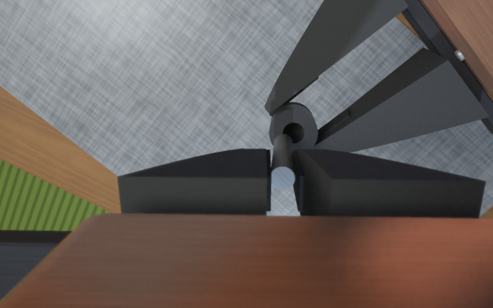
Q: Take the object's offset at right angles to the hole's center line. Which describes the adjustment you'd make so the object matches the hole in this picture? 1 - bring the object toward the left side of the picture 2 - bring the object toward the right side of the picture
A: 2
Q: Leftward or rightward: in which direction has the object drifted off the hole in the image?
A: Leftward
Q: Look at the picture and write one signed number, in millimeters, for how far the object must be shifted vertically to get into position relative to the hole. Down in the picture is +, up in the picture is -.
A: -4 mm
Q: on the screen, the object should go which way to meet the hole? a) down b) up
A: b
